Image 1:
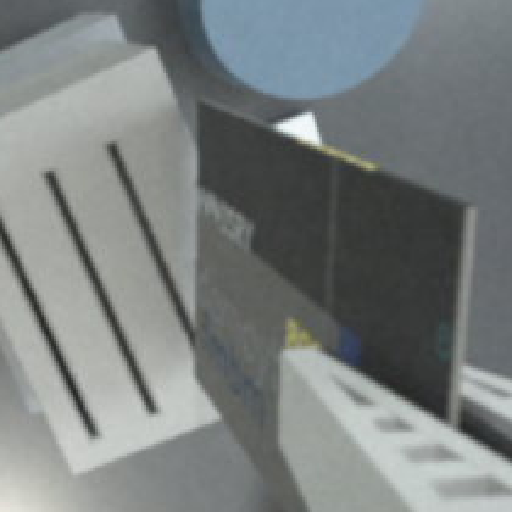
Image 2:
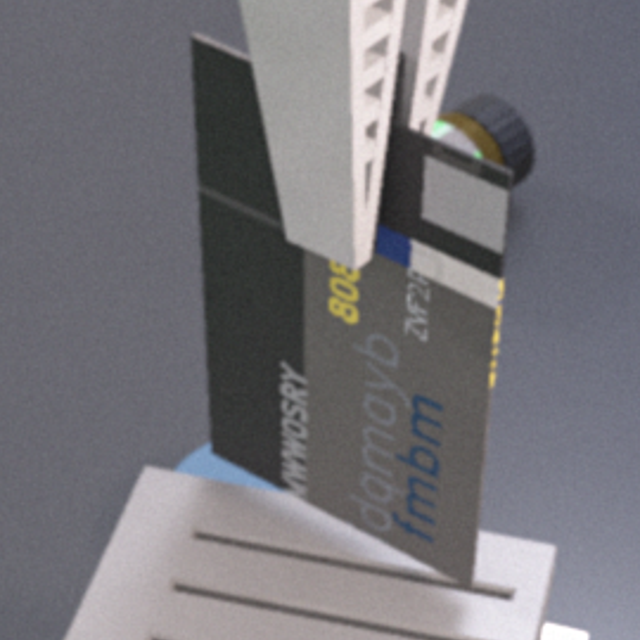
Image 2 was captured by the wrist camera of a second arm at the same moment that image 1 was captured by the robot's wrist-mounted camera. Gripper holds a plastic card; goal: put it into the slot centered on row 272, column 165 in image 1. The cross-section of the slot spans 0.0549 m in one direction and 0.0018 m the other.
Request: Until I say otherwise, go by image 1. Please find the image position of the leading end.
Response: (198,242)
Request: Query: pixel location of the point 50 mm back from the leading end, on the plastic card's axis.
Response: (302,341)
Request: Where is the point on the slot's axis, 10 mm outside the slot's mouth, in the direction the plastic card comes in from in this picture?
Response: (181,287)
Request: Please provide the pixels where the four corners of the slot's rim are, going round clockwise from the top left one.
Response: (108,148), (117,144), (219,388), (210,392)
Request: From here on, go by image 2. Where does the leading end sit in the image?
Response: (339,518)
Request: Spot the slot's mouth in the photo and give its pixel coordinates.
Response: (351,563)
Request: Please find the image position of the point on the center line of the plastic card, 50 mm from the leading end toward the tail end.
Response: (343,296)
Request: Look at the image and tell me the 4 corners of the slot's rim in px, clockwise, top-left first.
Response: (199,529), (508,590), (506,597), (196,536)
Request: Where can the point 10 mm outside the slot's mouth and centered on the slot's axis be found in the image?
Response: (353,521)
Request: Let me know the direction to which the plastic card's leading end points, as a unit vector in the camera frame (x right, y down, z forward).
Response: [-0.06, 0.67, 0.74]
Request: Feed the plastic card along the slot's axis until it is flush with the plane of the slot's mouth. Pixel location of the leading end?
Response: (338,529)
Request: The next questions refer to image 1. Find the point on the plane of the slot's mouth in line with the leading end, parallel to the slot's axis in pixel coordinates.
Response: (193,238)
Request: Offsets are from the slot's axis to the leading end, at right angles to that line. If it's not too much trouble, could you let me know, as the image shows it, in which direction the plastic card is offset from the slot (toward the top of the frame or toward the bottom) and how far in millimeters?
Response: Toward the top of the frame, 6.7 mm
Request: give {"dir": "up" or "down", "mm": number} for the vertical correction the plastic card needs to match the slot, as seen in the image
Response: {"dir": "down", "mm": 6.7}
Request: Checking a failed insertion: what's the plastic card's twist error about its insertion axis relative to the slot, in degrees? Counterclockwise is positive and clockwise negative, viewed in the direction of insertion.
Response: -21°
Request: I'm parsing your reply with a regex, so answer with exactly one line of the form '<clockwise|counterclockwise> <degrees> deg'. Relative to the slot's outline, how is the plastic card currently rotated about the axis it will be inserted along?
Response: clockwise 21 deg
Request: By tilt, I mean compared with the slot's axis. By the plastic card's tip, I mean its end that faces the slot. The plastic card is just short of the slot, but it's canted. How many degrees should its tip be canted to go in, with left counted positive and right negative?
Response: +3°
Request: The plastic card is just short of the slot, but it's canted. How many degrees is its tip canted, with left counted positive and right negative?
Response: -3°
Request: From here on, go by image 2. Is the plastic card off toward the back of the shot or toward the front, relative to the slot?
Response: Toward the back
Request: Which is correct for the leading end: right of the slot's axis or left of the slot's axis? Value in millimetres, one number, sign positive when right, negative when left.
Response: -2.5
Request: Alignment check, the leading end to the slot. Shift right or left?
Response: Right
